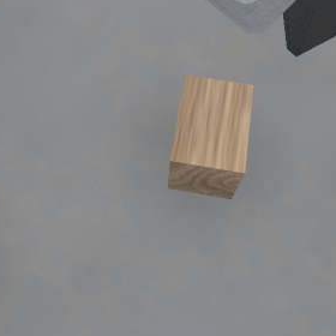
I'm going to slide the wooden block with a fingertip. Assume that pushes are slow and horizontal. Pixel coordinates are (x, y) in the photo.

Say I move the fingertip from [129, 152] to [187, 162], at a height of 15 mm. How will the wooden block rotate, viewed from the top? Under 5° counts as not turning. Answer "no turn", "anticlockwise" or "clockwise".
anticlockwise

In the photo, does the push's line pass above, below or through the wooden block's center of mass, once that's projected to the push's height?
Below it

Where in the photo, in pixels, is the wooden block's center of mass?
[208, 138]
